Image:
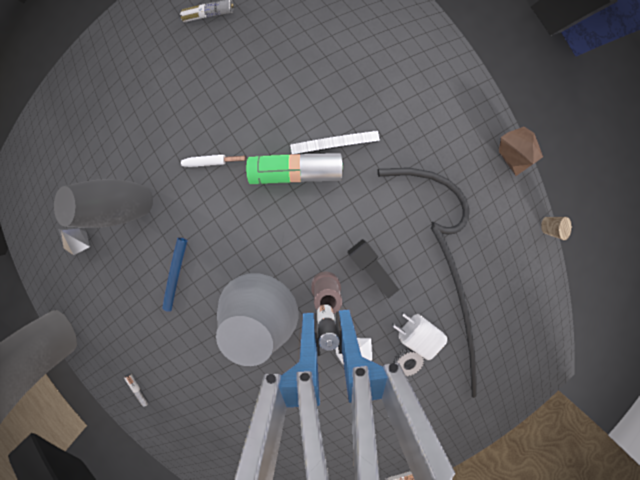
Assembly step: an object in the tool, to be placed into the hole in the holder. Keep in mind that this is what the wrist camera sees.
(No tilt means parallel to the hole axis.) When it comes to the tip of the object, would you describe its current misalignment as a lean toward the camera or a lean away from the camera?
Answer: Away
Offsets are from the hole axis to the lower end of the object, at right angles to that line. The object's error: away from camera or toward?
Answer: Away from the camera.
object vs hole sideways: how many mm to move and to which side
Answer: 2.9 mm, right
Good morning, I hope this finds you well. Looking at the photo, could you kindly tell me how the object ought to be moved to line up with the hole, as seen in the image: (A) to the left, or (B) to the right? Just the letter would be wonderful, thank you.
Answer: B
